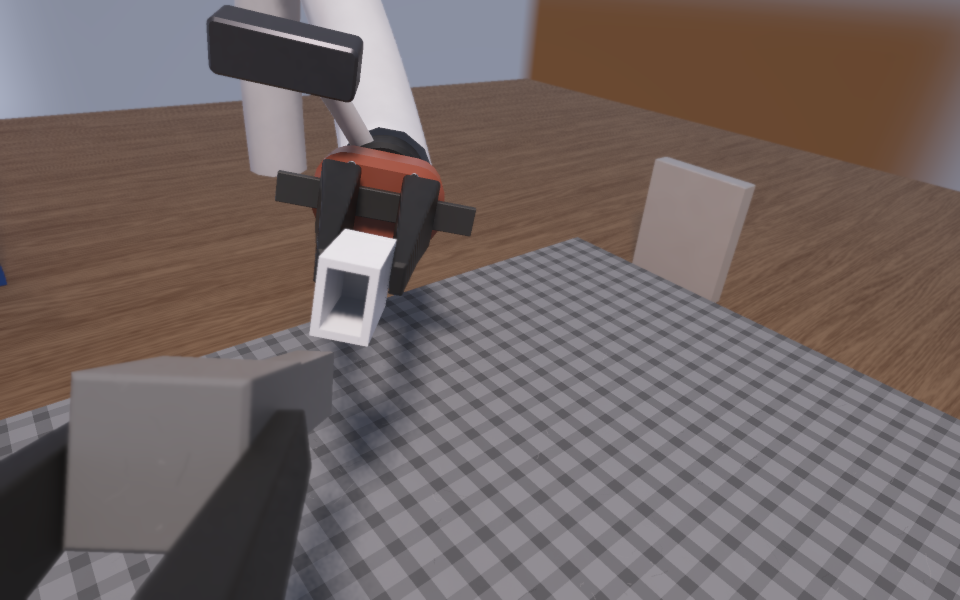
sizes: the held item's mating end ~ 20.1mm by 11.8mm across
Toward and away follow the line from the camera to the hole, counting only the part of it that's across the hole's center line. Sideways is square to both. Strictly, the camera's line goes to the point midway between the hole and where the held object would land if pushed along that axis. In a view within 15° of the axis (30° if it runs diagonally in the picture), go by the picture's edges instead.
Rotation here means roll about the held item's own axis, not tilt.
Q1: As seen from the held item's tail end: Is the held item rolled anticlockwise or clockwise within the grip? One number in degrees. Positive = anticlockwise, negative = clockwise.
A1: -2.9
